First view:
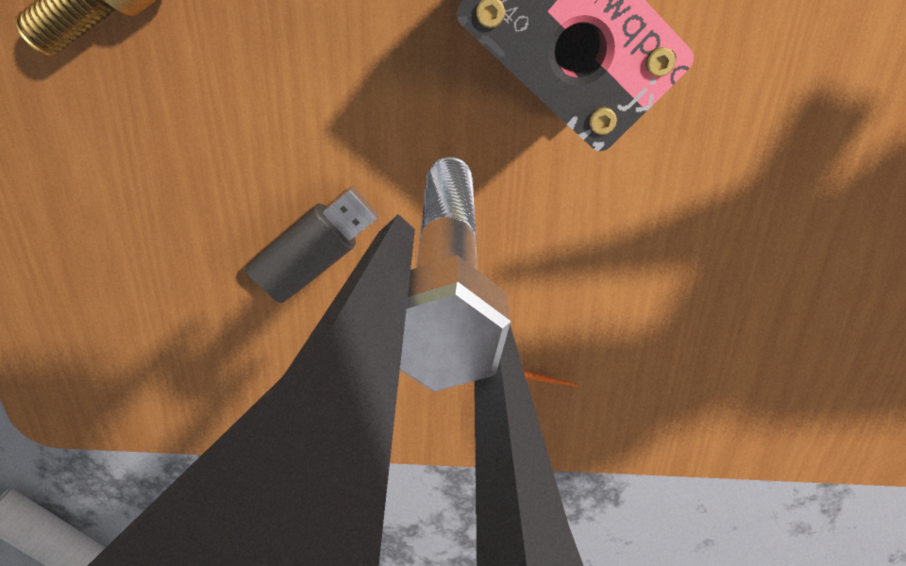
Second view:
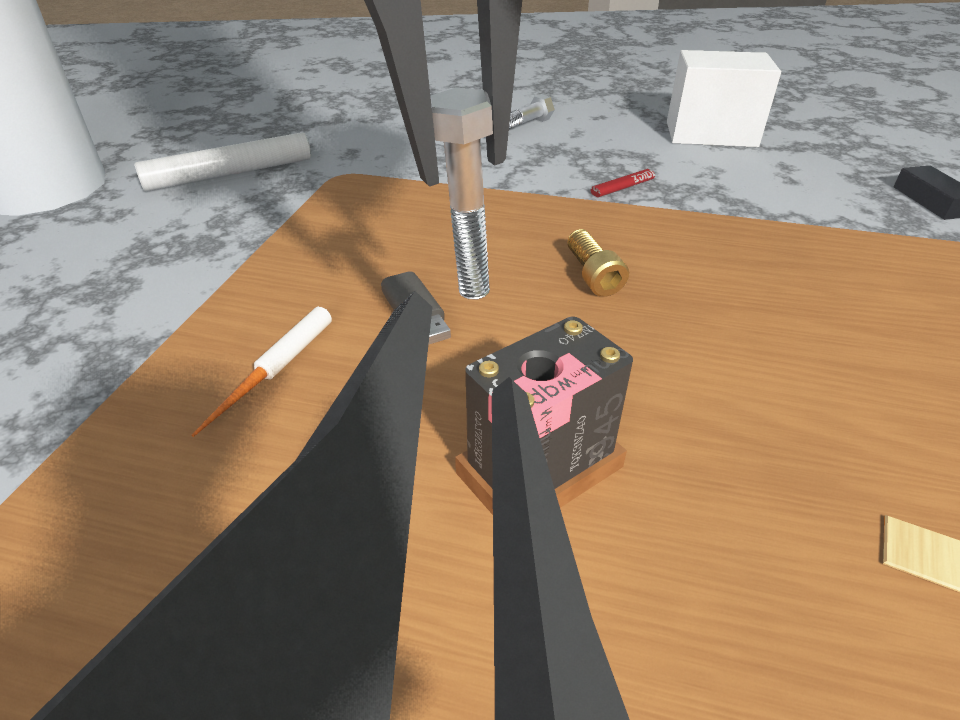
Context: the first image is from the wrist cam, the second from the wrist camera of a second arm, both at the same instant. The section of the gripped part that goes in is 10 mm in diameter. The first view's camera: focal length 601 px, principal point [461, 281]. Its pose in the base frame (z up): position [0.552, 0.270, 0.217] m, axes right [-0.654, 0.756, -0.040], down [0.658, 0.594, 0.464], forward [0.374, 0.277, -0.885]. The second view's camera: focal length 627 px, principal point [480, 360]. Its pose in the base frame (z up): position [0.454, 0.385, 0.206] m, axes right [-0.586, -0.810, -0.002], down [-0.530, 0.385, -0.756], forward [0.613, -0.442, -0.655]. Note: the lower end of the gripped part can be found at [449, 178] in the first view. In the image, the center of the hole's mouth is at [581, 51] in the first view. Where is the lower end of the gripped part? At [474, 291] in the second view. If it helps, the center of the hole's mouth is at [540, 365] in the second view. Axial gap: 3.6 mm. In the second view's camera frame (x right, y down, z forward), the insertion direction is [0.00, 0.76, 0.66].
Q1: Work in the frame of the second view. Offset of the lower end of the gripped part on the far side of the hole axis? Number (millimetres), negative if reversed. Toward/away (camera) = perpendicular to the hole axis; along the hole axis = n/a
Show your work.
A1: Tip at [474, 291], hole at [540, 365]
Gap along the axis ≈ 3.6 mm
Pushed straight in, it lands at [474, 300]
Its miss has a component of 62.8 px farther from the camera
Scale that way ≈ 2.06 px/mm
Offset = 62.8 / 2.06 = 30.5 mm
Final answer: 30.5
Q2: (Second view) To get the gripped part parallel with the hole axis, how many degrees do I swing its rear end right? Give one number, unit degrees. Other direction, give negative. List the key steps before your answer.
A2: Tip at [474, 291]
50 mm back along its center line: [461, 137]
If it were straight, that would be at [472, 134]
The difference has a component of 10.7 px left
At about 3.79 px/mm, that's 10.7 / 3.79 = 2.8 mm
Its rear end leans asin(2.8 / 50) = 3° that way, so its tip points right
Final answer: 3
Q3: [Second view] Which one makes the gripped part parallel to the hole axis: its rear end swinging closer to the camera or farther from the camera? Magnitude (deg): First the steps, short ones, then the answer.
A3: If it were straight, the gripped part would be seen about 55° from end-on
It's seen about 54° from end-on
Its rear end leans 55 - 54 = 1° closer to the camera, so its tip points farther from the camera
Final answer: 1 deg farther
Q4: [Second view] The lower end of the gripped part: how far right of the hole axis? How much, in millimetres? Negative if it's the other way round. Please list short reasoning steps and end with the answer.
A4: Tip at [474, 291], hole at [540, 365]
Gap along the axis ≈ 3.6 mm
Pushed straight in, it lands at [474, 300]
Its miss has a component of 67.5 px left
Scale that way ≈ 3.32 px/mm
Offset = 67.5 / 3.32 = 20.3 mm
Final answer: -20.3
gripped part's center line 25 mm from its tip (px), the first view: [448, 228]
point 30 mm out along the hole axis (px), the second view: [547, 275]
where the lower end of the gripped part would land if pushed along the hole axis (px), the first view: [450, 173]
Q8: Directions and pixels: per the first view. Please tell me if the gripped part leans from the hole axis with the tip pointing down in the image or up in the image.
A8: up
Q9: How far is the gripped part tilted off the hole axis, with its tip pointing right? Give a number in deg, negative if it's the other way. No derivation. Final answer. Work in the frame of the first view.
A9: -3
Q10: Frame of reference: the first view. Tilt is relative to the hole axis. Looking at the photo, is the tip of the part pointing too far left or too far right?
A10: It's pointing too far left.
